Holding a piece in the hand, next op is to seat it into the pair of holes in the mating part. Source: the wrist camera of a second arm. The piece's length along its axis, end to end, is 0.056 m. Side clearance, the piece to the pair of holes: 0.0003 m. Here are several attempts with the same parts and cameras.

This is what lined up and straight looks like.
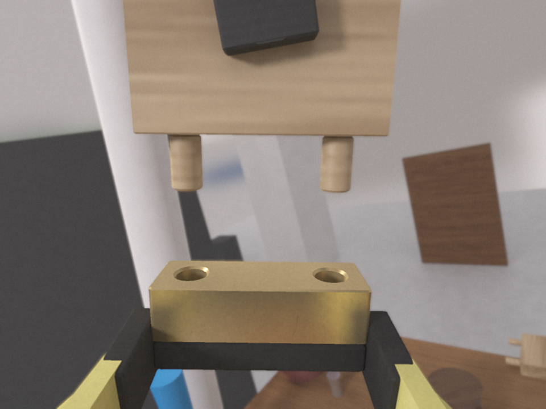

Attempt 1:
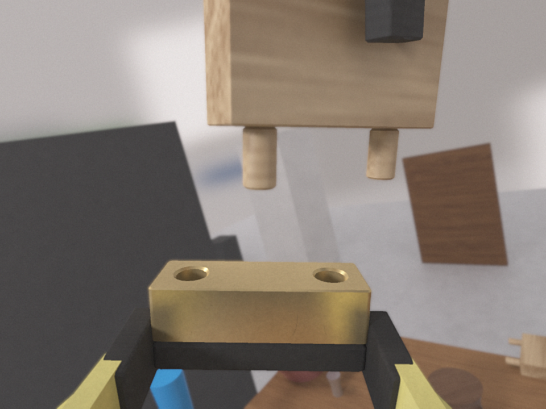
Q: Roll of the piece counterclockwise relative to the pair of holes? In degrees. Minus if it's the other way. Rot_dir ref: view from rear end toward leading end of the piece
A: +27
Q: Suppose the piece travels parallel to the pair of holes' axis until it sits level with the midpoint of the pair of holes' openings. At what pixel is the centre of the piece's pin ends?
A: [321, 273]
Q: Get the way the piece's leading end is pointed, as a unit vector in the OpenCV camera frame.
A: [-0.01, 0.98, 0.22]
